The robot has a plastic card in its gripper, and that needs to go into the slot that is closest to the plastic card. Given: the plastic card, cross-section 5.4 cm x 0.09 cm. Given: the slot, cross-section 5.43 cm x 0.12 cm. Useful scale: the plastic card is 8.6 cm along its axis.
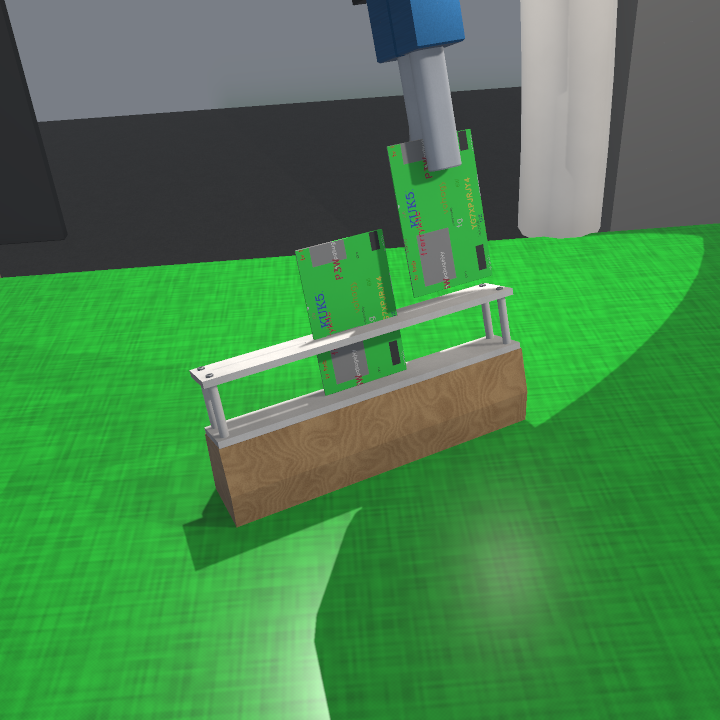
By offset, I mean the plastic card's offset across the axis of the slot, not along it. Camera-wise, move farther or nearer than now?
Farther
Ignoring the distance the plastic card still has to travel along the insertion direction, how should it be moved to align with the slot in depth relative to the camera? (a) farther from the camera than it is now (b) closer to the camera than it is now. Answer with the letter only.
a
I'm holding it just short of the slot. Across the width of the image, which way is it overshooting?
To the right.
